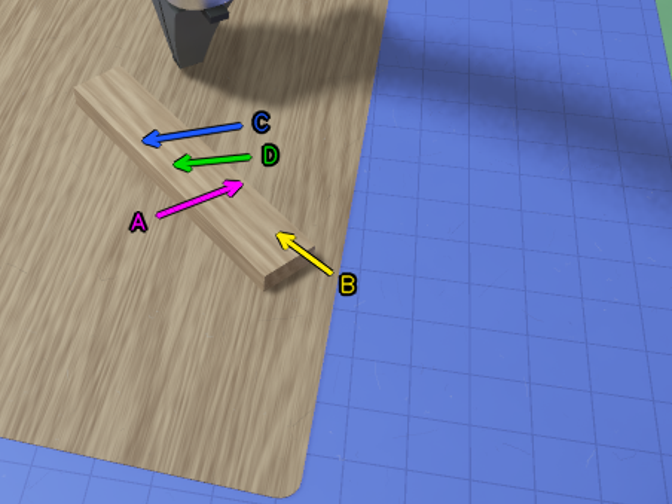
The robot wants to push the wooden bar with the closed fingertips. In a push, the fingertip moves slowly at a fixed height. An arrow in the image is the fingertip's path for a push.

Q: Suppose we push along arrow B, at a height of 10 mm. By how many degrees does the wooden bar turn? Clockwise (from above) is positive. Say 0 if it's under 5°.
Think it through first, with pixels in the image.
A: The push goes from (330, 272) to (279, 235).
In the image, it goes mostly left.
The center of mass is at (185, 168).
The push's line passes through the center of mass.
Pushing left, through the center of mass, slides it with almost no turn.
Answer: 0
